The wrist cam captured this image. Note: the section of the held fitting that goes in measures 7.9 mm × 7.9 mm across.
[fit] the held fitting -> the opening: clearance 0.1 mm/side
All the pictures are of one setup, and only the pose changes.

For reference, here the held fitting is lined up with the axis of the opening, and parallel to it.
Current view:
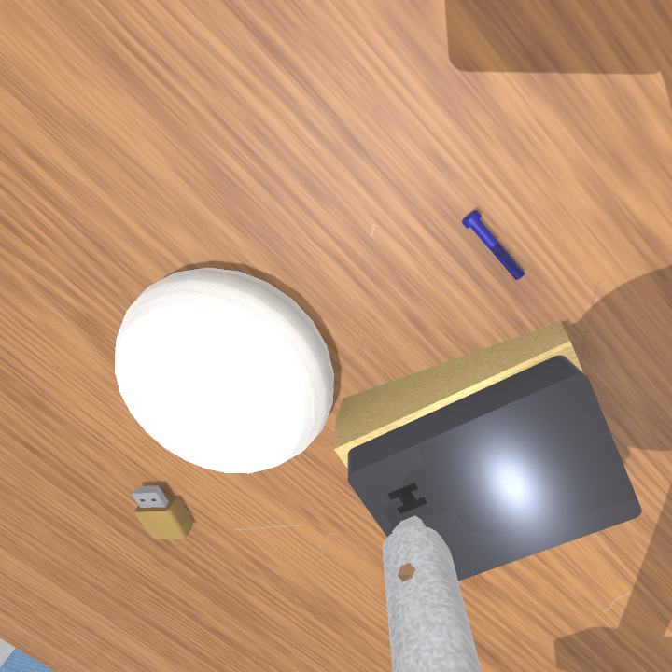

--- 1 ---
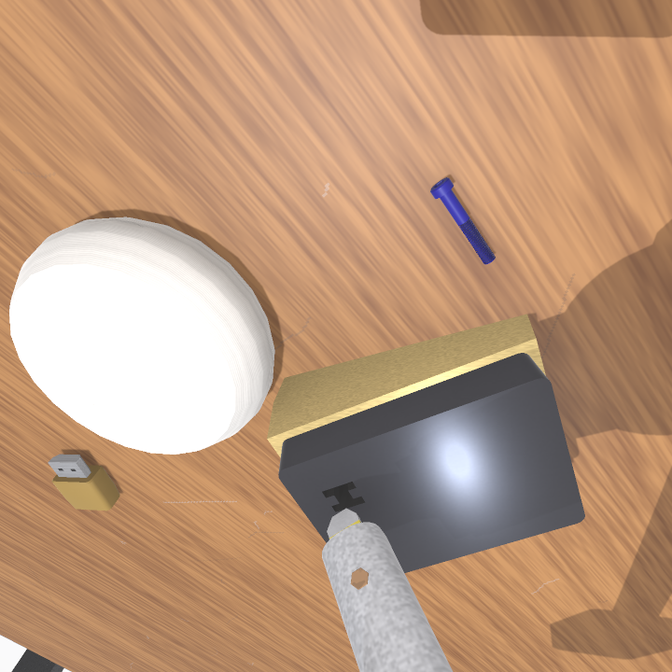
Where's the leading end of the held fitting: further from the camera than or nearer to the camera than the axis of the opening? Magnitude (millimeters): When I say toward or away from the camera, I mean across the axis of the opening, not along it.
Further, 3 mm
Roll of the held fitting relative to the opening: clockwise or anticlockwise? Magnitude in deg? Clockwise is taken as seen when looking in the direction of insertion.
Anticlockwise, 1°
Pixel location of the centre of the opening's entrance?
[343, 497]
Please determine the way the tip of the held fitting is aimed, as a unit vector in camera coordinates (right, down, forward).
[-0.32, -0.47, 0.82]

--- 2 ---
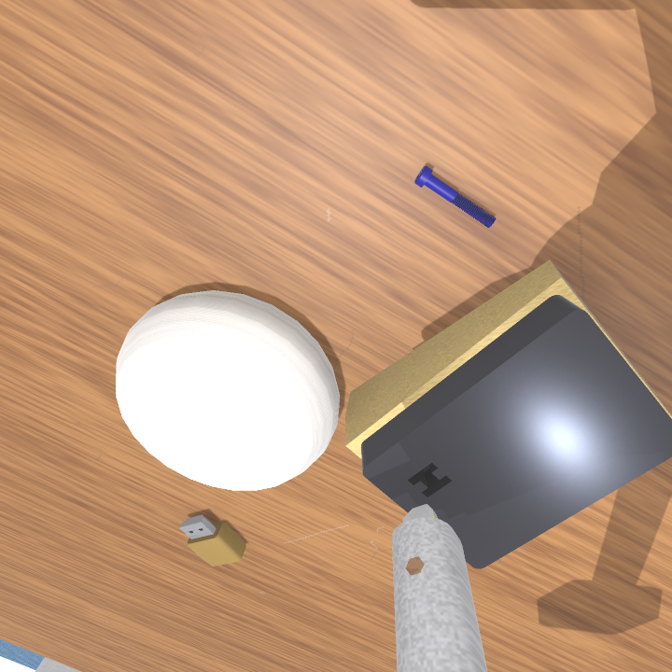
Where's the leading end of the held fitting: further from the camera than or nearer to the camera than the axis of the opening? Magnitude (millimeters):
Further, 3 mm
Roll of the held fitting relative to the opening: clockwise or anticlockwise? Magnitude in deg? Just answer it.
Clockwise, 14°
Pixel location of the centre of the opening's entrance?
[429, 480]
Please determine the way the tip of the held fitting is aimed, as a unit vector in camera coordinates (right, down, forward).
[0.08, -0.47, 0.88]

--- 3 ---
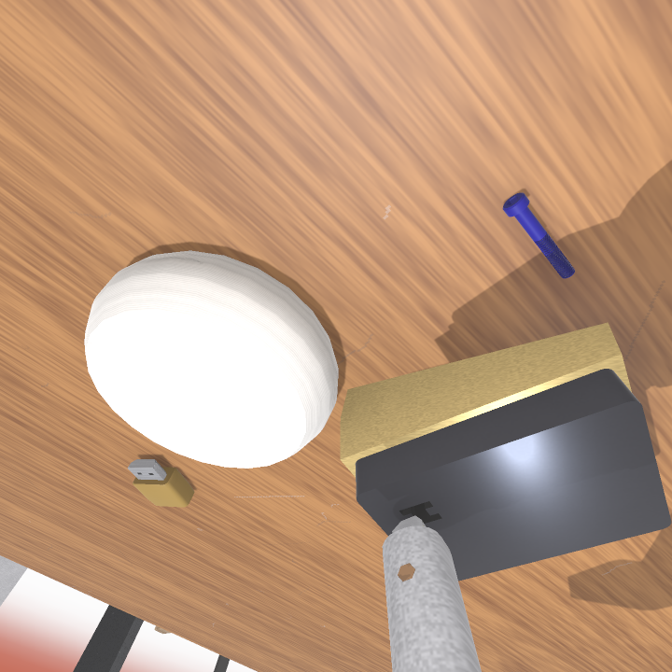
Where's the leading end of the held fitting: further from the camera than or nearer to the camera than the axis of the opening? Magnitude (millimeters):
Further, 2 mm
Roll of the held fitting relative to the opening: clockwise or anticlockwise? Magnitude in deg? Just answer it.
0°
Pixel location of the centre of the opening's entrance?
[420, 514]
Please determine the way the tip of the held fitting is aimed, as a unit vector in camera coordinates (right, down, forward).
[0.03, -0.38, 0.92]

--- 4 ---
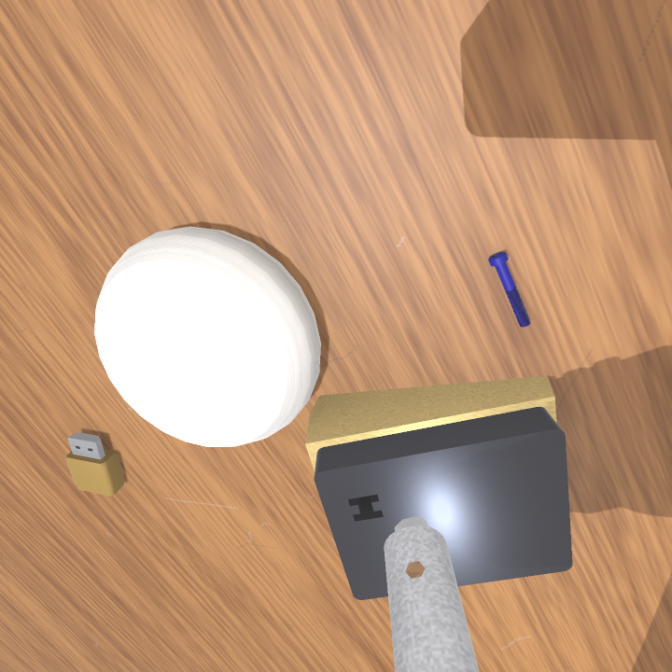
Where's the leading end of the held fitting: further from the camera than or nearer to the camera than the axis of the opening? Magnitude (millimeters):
Nearer, 2 mm
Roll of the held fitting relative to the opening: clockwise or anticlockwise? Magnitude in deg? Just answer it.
Anticlockwise, 4°
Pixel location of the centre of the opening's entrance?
[365, 508]
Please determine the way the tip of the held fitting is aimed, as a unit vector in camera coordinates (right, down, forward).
[0.03, -0.38, 0.92]

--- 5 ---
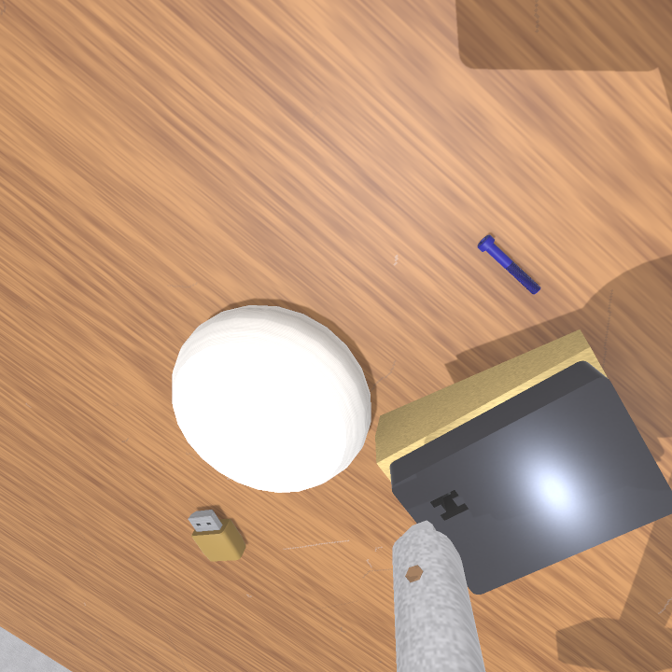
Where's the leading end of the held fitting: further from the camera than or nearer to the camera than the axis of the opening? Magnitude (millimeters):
Nearer, 8 mm
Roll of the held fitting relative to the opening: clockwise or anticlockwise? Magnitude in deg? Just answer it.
Clockwise, 5°
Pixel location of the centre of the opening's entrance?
[449, 505]
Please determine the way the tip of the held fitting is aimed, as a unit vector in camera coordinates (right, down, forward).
[0.09, -0.35, 0.93]

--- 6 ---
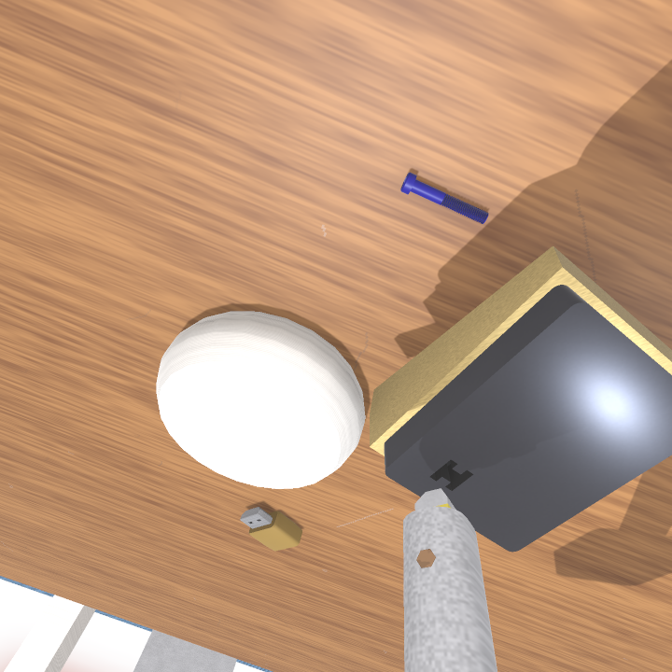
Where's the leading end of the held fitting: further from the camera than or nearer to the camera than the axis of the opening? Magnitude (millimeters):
Nearer, 6 mm
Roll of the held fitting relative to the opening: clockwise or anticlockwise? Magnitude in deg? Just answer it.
Clockwise, 23°
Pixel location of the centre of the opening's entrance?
[451, 475]
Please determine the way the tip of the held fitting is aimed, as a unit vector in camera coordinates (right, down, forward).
[0.12, -0.57, 0.81]
